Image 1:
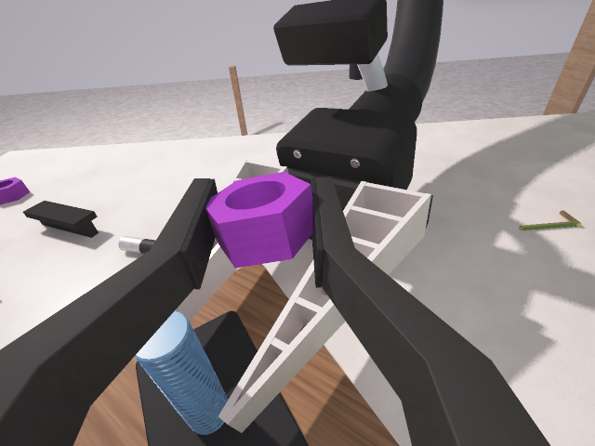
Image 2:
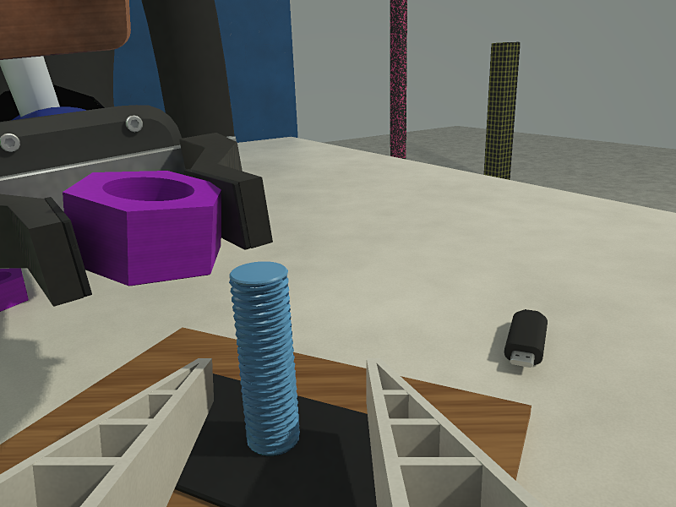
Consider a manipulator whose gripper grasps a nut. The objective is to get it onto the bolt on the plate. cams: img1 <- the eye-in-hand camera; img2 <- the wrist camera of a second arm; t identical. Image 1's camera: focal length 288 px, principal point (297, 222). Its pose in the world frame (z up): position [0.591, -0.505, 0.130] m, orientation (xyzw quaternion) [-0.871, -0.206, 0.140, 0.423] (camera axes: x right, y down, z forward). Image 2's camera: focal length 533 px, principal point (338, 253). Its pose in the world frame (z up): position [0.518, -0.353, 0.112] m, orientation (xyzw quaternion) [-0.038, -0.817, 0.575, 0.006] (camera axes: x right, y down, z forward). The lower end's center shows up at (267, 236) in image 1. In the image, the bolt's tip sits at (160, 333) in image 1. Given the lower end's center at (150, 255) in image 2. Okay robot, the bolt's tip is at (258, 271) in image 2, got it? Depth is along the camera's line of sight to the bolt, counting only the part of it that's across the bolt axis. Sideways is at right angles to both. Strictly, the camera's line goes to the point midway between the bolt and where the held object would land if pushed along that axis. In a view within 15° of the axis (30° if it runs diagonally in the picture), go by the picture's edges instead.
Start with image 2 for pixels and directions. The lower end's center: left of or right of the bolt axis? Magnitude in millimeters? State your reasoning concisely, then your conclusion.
Lower end at (150, 255), bolt at (258, 271)
Gap along the axis ≈ 16.9 mm
Pushed straight on, it lands at (162, 331)
Its miss has a component of 100.9 px left
Scale that way ≈ 4.34 px/mm
Offset = 100.9 / 4.34 = 23.2 mm
Answer: 23.2 mm left
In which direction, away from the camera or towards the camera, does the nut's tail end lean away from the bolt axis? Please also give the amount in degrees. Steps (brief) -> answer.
If it were straight, the nut would be seen about 72° from end-on
It's seen about 68° from end-on
Its tail end leans 72 - 68 = 4° towards the camera, so its lower end points away from the camera
Answer: 4° towards
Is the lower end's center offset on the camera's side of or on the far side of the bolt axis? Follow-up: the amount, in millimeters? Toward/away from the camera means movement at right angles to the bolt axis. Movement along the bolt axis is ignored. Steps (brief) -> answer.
Image 2: lower end at (150, 255), bolt at (258, 271)
Image 1: lower end at (267, 236), bolt at (160, 333)
Let g be the gap along the axis, d the offset away from image 2's camera, and s the offset to the right in image 2
s ≈ -23.2 mm
In image 2 it looks 5.2 mm out along the axis: 0.93 g + 0.36 d + 0.03 s = 5.2
In image 1 it looks 35.2 mm across the axis (right is positive): -0.88 d - 0.48 s = 35.2
Solving: g = 16.9 mm, d = -27.3 mm
Answer: 27.3 mm to the camera's side
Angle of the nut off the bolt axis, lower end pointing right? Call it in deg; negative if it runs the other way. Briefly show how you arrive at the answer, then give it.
Lower end at (150, 255)
10 mm back along its center line: (149, 206)
If it were straight, that would be at (142, 205)
The difference has a component of 7.9 px right
At about 5.51 px/mm, that's 7.9 / 5.51 = 1.4 mm
Its tail end leans asin(1.4 / 10) = 8° that way, so its lower end points left
Answer: -8
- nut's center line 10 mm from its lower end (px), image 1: (258, 205)
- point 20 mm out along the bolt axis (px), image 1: (129, 284)
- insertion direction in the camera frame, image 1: [0.07, 0.80, 0.60]
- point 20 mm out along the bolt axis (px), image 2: (251, 197)
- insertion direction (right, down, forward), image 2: [0.04, 0.94, 0.34]
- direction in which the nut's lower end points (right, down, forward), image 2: [-0.12, 0.93, 0.36]
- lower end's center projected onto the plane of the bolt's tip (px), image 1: (274, 276)
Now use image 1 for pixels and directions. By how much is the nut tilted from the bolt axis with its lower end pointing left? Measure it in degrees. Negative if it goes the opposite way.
-3
